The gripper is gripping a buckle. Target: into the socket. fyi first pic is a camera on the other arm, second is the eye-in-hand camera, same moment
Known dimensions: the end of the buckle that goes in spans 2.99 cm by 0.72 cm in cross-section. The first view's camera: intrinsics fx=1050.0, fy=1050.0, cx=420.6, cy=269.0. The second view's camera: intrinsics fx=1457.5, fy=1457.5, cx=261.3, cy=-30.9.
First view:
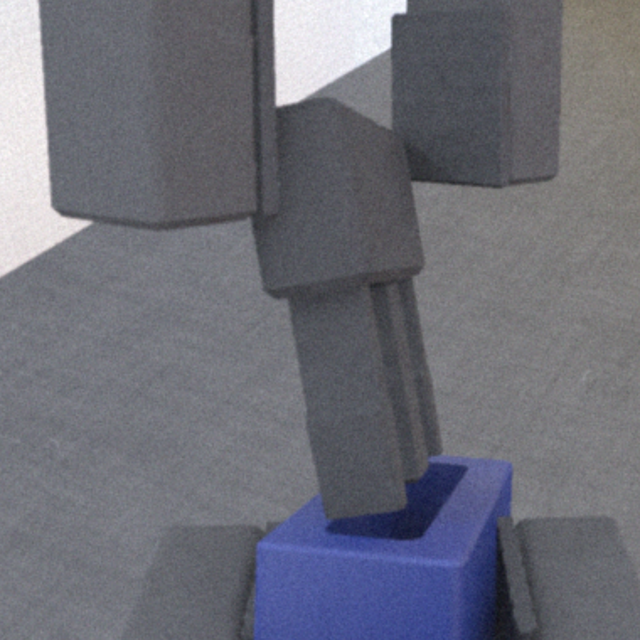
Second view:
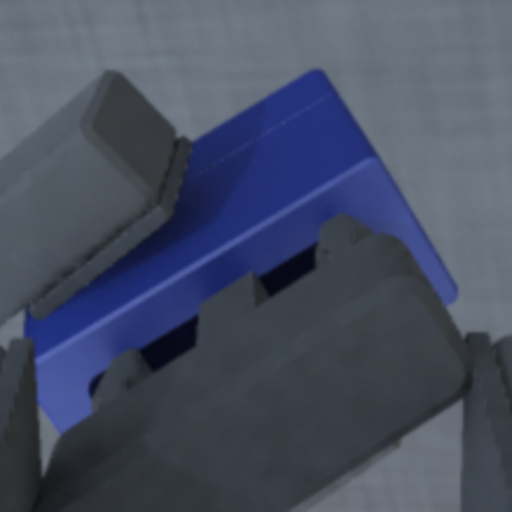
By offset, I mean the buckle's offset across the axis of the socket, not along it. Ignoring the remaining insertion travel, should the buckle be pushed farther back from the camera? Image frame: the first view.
No.

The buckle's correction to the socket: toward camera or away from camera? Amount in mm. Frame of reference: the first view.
Toward camera, 1.6 mm.

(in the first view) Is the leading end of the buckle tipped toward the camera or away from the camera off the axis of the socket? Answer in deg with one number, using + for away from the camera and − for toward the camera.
-2

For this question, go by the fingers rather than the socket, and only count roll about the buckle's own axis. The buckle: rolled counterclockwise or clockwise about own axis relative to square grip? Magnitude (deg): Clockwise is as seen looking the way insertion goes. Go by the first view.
Counterclockwise, 32°

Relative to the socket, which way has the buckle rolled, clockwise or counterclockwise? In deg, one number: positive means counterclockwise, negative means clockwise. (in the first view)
+2

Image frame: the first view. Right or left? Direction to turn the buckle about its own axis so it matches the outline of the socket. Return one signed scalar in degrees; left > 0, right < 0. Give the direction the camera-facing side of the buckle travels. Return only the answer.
+2
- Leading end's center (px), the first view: (391, 481)
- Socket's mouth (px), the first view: (406, 494)
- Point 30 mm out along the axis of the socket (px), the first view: (417, 195)
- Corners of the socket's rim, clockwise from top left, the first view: (319, 533), (396, 459), (471, 465), (419, 542)
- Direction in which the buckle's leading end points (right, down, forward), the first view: [0.17, 0.98, 0.00]
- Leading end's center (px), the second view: (246, 317)
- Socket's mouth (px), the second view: (243, 334)
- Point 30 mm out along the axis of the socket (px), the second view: (291, 509)
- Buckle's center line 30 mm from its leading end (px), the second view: (251, 422)
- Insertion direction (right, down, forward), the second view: [-0.13, -0.20, 0.97]
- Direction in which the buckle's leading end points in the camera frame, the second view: [-0.02, -0.02, 1.00]
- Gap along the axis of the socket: 0.9 mm
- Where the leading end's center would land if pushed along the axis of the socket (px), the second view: (245, 313)
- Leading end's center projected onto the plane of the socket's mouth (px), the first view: (390, 490)

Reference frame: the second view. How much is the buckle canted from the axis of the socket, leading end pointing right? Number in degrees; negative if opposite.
+4

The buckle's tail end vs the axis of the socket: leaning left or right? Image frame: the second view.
Left
